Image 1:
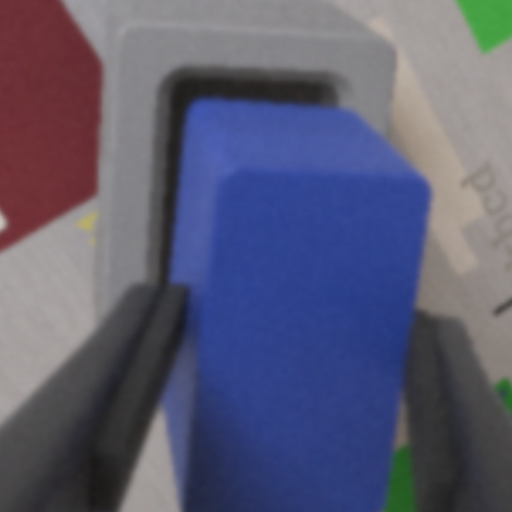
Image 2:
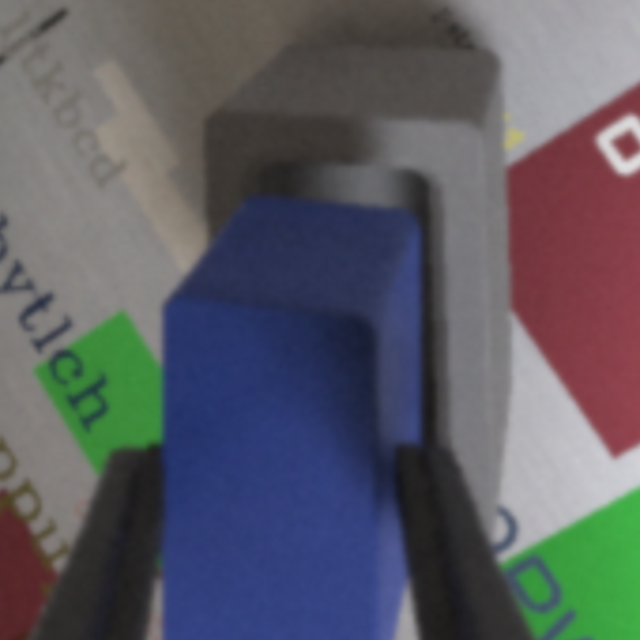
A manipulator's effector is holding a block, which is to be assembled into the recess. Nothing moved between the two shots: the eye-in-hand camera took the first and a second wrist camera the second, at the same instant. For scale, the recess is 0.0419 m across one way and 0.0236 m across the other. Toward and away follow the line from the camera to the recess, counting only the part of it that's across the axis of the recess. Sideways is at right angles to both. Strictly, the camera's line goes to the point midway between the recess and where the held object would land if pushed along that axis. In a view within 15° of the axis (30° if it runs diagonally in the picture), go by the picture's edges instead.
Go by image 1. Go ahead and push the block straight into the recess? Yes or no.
Yes. It's lined up and straight, so guide it straight in.
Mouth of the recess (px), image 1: (249, 227)
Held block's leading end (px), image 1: (260, 254)
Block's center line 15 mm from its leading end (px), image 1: (281, 300)
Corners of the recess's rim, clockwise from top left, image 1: (172, 78), (344, 86), (317, 360), (154, 367)
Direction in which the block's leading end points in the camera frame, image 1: [-0.31, -0.23, 0.92]
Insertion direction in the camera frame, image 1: [-0.31, -0.23, 0.92]
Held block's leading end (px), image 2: (328, 364)
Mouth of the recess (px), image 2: (344, 326)
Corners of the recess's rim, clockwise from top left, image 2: (254, 165), (427, 174), (437, 494), (264, 473)
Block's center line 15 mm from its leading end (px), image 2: (300, 429)
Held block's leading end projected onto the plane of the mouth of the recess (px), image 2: (345, 326)
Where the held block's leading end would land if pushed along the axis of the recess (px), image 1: (248, 227)
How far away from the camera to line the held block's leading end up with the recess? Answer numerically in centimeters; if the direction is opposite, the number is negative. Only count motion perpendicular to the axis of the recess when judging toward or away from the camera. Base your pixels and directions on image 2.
0.00
